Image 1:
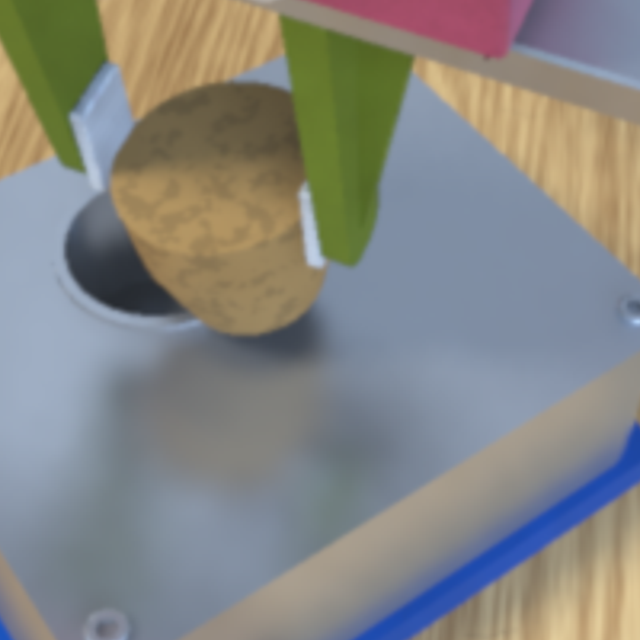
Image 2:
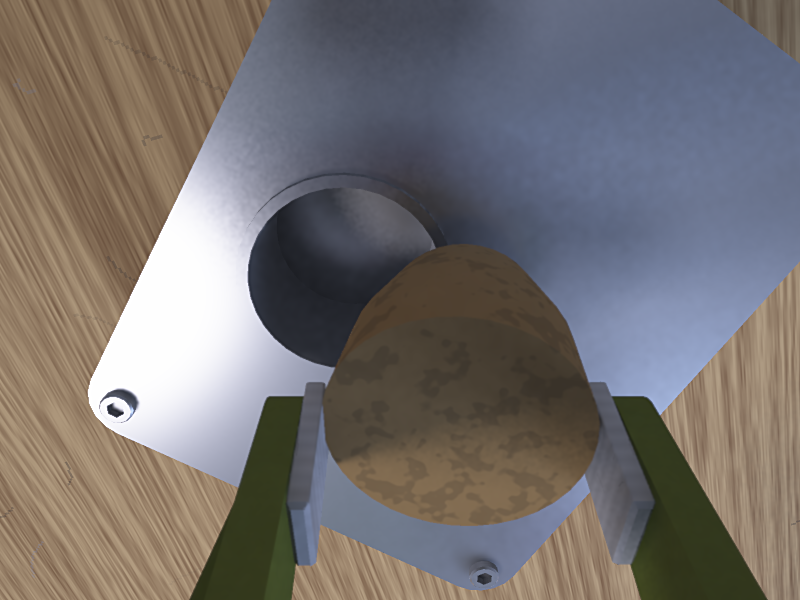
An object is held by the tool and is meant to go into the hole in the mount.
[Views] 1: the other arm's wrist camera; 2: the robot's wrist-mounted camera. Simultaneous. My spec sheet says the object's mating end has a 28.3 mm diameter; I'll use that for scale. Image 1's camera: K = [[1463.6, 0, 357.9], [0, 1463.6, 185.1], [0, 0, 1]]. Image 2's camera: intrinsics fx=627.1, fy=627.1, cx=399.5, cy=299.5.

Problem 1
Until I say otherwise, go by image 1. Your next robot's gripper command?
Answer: Swing the object's rear end 10 degrees right and 3 degrees away from the camera, pivoting on its leading end. Move the object 13.7 mm left and 10.4 mm away from the camera. Then slide it straight in.
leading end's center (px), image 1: (253, 273)
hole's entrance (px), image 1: (159, 242)
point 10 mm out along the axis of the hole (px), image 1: (156, 197)
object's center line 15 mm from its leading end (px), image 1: (234, 209)
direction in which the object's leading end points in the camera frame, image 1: [0.12, 0.63, 0.77]
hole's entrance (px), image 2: (345, 283)
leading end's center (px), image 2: (463, 311)
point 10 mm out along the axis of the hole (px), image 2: (340, 312)
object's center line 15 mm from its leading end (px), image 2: (459, 376)
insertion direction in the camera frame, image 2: [-0.01, -0.40, 0.92]
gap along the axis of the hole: 4.1 mm
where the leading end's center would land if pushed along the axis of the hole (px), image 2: (460, 299)
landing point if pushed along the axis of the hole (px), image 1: (253, 291)
